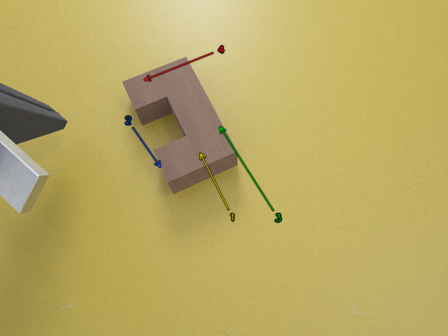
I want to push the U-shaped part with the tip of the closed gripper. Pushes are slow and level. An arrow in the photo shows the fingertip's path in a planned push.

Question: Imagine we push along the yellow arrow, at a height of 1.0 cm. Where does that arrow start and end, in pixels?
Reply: From [228, 209] to [200, 153]

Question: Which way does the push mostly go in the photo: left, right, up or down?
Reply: up

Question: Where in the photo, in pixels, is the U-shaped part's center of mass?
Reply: [183, 121]

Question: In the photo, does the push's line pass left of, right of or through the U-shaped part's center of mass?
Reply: Through it

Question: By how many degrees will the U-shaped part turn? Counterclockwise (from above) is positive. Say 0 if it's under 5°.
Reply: 0
